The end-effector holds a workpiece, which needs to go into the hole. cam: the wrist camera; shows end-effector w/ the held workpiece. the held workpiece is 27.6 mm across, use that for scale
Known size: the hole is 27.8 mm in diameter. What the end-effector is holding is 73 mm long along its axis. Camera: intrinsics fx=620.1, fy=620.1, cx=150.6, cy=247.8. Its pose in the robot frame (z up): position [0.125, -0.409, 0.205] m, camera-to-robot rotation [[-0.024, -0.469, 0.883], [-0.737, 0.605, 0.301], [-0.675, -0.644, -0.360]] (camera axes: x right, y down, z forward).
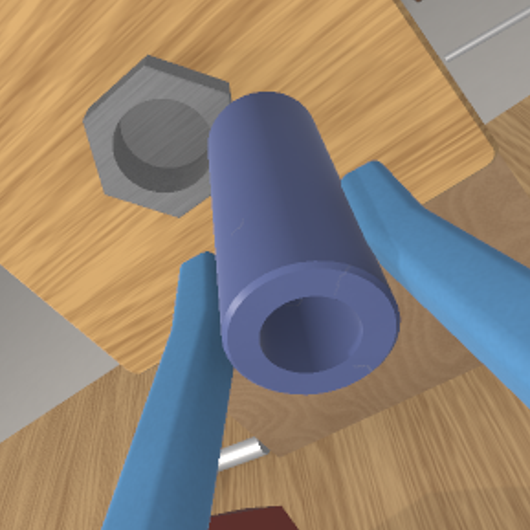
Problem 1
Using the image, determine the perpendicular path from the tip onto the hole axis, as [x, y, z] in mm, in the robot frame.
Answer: [3.6, 22.3, 13.6]
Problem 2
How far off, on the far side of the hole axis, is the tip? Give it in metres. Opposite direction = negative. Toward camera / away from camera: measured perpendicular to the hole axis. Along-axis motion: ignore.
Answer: -0.005
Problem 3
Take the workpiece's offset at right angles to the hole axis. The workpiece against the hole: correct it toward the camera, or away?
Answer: away
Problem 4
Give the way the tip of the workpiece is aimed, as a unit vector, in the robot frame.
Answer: [0.99, -0.12, 0.02]
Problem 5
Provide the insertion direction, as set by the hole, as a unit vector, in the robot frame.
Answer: [0.99, -0.16, 0.00]
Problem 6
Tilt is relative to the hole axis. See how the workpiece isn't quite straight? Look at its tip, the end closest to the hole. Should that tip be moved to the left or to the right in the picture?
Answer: Right
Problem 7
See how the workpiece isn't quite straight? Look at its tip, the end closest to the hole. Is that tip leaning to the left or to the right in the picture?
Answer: Left
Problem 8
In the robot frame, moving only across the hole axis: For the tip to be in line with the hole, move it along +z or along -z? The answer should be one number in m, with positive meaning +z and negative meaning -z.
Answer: 0.014
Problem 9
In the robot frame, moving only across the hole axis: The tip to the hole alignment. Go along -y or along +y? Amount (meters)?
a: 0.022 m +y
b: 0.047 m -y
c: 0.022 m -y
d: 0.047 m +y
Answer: a
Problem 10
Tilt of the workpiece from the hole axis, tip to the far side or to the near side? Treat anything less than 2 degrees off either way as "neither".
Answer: neither
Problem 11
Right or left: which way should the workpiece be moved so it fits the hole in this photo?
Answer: left
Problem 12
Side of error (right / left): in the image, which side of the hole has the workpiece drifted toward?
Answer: Right
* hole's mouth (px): (163, 147)
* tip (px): (262, 144)
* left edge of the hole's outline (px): (112, 147)
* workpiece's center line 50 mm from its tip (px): (289, 253)
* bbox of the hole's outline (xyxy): [112, 98, 214, 192]
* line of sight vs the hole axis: 25 degrees
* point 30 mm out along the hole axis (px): (153, 202)
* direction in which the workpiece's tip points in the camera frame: [0.05, -0.55, 0.83]
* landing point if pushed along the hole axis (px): (260, 133)
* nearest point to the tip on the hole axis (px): (160, 159)
